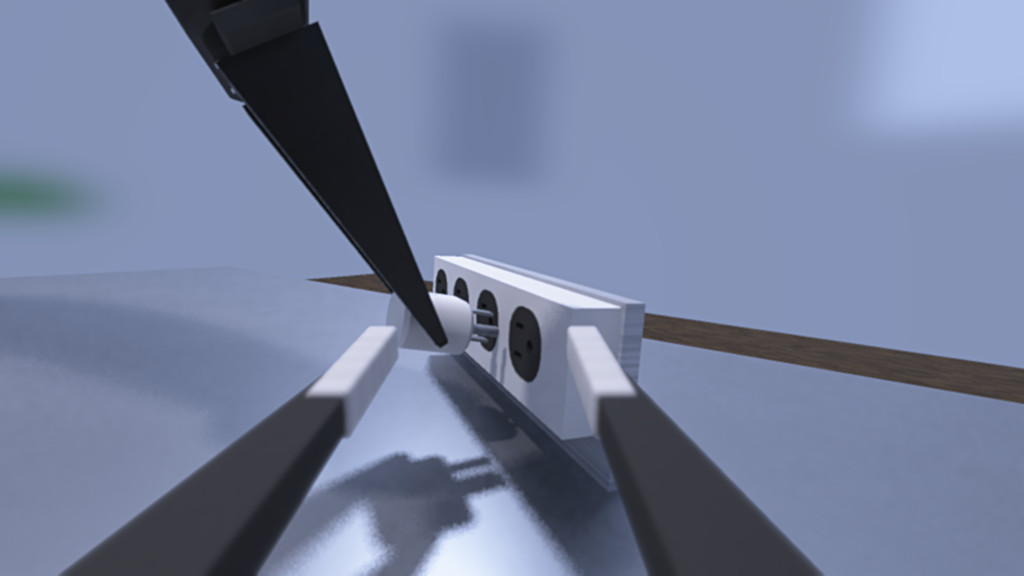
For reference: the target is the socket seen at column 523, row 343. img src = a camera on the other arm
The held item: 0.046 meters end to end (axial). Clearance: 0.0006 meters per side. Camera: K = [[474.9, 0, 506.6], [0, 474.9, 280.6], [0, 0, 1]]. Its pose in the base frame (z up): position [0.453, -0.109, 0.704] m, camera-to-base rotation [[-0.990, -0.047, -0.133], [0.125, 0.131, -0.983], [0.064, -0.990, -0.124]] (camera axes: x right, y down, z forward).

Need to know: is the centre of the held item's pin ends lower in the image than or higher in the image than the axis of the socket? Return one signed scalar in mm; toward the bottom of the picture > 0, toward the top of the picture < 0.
-7
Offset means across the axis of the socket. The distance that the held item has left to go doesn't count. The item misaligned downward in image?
No
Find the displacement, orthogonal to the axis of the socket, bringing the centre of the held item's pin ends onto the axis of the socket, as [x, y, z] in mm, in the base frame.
[-6.3, 23.3, -0.5]
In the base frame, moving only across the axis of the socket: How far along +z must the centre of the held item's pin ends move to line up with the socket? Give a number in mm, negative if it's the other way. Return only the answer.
-1
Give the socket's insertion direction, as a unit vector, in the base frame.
[-0.97, -0.26, 0.00]
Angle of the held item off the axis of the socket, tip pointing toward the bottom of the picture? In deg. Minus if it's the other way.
9
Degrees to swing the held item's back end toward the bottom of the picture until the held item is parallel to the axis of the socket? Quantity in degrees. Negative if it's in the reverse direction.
9
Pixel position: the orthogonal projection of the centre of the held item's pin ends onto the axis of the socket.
(512, 343)
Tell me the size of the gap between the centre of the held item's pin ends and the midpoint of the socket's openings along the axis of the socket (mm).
5 mm
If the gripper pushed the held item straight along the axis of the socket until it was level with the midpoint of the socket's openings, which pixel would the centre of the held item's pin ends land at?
(502, 329)
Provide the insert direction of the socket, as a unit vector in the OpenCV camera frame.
[0.92, 0.01, 0.38]
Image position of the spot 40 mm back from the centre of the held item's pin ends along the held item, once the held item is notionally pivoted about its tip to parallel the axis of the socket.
(406, 331)
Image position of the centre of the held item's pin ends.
(492, 329)
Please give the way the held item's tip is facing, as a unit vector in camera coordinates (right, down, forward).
[0.89, 0.17, 0.42]
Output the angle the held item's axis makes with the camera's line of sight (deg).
66°
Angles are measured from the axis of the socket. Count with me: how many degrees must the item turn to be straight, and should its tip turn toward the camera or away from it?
4 degrees, toward the camera.
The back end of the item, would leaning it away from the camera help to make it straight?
Yes
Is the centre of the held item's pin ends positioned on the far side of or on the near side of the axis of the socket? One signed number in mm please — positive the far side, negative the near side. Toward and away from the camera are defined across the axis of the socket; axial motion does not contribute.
23
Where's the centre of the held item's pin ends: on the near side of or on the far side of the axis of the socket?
far side
